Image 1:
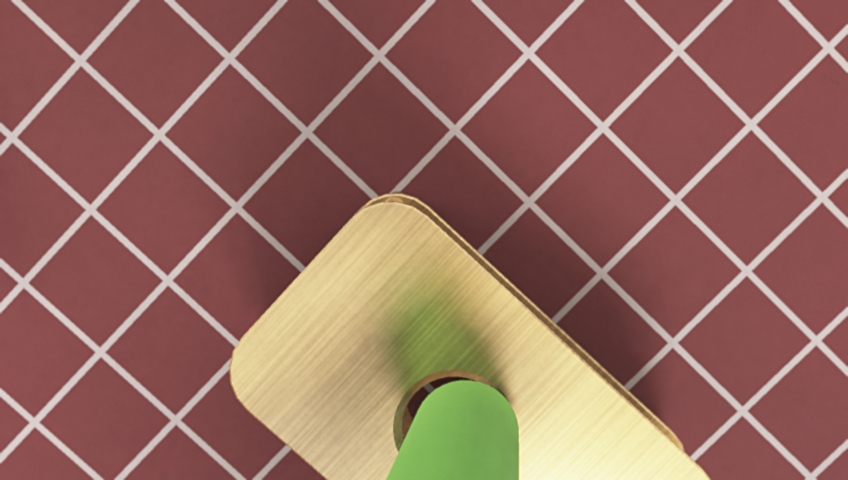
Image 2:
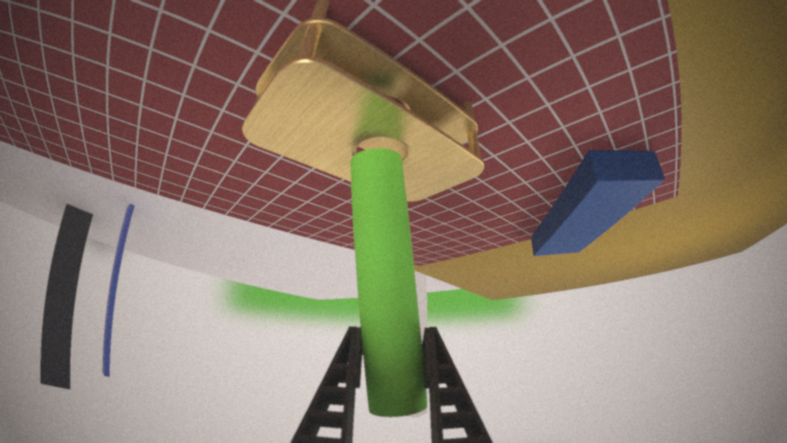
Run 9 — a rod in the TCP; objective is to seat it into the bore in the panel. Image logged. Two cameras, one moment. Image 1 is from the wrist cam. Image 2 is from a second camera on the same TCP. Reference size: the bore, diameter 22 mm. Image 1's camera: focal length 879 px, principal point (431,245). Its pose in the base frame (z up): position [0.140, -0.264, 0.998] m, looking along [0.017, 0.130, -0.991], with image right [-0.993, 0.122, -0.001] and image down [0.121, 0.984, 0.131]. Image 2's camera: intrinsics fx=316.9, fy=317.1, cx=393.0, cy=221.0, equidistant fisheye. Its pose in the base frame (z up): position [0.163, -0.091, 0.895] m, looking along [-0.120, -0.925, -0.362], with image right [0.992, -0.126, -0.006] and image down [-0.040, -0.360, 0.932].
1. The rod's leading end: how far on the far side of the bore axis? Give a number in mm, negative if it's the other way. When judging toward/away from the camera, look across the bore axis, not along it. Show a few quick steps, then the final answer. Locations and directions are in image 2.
Image 2: tip at (376,161), bore at (382,154)
Image 1: tip at (466,432), bore at (454,429)
Let g be the gap along the axis, d the offset away from image 2's camera, and s the offset to the right in image 2
s ≈ -2.4 mm
In image 2 it looks 2.9 mm out along the axis: 0.84 g + 0.55 d + 0.01 s = 2.9
In image 1 it looks 0.9 mm out along the axis: 0.33 g - 0.93 d - 0.13 s = 0.9
Solving: g = 3.2 mm, d = 0.5 mm
=> 0.5
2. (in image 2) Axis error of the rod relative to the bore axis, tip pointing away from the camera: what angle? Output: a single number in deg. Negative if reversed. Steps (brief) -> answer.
Tip at (376,161)
50 mm back along its center line: (386,282)
If it were straight, that would be at (372,281)
The difference has a component of 1.7 px further from the camera
At about 0.49 px/mm, that's 1.7 / 0.49 = 3.5 mm
Its back end leans asin(3.5 / 50) = 4° that way, so its tip points nearer to the camera
=> -4
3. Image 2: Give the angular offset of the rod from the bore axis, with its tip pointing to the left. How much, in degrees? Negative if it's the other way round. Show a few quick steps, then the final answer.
Tip at (376,161)
50 mm back along its center line: (386,282)
If it were straight, that would be at (372,281)
The difference has a component of 13.8 px to the right
At about 2.73 px/mm, that's 13.8 / 2.73 = 5.1 mm
Its back end leans asin(5.1 / 50) = 6° that way, so its tip points to the left
=> 6
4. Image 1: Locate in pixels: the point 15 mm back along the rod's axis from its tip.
(461,453)
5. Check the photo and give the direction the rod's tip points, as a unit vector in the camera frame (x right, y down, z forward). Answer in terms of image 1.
[0.10, -0.06, 0.99]
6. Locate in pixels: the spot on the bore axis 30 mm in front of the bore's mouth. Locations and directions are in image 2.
(380,221)
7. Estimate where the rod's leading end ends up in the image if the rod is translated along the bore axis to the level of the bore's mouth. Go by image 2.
(376,155)
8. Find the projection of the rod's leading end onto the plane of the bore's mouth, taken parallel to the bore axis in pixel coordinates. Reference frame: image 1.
(465,427)
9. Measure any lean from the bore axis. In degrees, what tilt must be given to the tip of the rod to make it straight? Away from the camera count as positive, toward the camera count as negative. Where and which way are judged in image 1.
-5°
